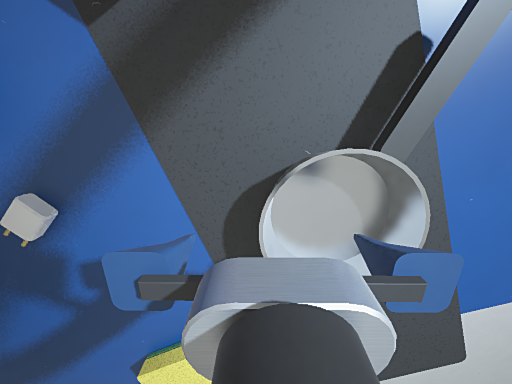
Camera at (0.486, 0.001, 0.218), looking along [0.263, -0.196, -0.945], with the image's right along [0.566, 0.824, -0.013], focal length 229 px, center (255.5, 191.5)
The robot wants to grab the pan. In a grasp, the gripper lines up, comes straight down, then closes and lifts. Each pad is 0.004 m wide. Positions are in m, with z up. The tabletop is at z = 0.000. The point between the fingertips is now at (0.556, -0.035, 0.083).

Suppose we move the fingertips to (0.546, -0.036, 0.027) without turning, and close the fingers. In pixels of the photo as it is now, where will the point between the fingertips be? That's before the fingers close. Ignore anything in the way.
(262, 195)

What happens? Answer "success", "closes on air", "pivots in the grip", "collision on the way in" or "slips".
pivots in the grip
